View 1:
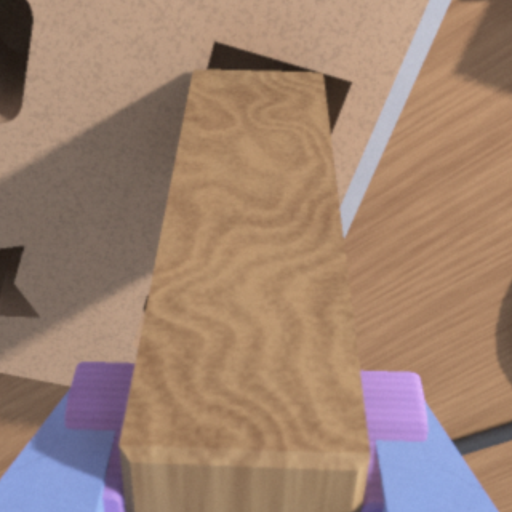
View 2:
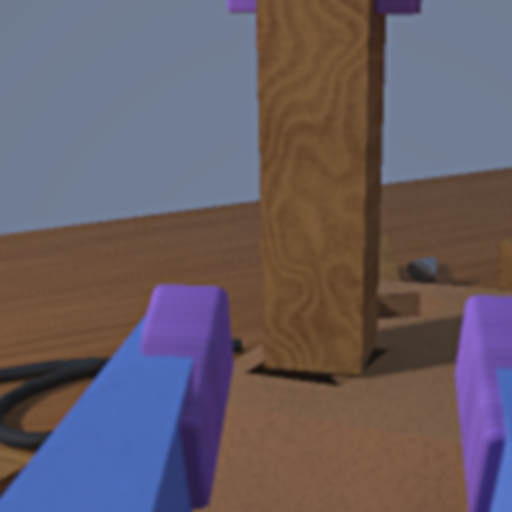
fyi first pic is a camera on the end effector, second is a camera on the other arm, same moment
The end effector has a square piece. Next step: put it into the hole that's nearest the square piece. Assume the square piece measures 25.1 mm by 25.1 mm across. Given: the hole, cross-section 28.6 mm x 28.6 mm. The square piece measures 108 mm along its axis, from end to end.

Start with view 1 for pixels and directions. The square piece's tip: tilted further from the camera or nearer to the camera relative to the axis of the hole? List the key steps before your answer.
If it were straight, the square piece would be seen about 25° from end-on
It's seen about 23° from end-on
Its rear end leans 25 - 23 = 2° nearer to the camera, so its tip points further from the camera
So: further

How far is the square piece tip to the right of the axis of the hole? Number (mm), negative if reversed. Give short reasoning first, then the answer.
Tip at (255, 131), hole at (261, 129)
Gap along the axis ≈ 1.4 mm
Pushed straight in, it lands at (255, 128)
Its miss has a component of 6.1 px to the left
Scale that way ≈ 4.88 px/mm
Offset = 6.1 / 4.88 = 1.2 mm
So: -1.2

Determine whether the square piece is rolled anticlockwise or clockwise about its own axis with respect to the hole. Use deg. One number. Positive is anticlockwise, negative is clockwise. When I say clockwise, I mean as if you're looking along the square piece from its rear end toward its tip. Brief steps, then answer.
Across its tip, its midline runs from (200, 130) to (311, 133)
Matched to the hole, that would run from (202, 115) to (308, 147)
So it's rolled about 16° anticlockwise
So: 16

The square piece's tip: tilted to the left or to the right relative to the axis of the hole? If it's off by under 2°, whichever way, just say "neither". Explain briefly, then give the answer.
Tip at (255, 131)
50 mm back along its center line: (251, 259)
If it were straight, that would be at (274, 267)
The difference has a component of 22.0 px to the left
At about 6.23 px/mm, that's 22.0 / 6.23 = 3.5 mm
Its rear end leans asin(3.5 / 50) = 4° that way, so its tip points to the right
So: right
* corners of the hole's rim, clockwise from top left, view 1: (214, 40), (352, 81), (302, 206), (177, 174)
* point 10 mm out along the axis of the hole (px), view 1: (265, 152)
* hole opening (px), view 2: (318, 361)
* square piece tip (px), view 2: (322, 356)
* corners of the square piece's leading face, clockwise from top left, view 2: (291, 338), (372, 344), (356, 377), (269, 369)
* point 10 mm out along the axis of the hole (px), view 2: (315, 325)
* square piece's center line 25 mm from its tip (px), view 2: (323, 265)
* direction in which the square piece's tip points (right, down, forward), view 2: [-0.01, 0.93, 0.37]
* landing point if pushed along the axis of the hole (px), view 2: (323, 361)

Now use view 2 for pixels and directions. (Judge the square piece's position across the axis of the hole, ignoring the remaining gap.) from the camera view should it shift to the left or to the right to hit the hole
to the left

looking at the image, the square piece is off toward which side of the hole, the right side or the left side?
the right side
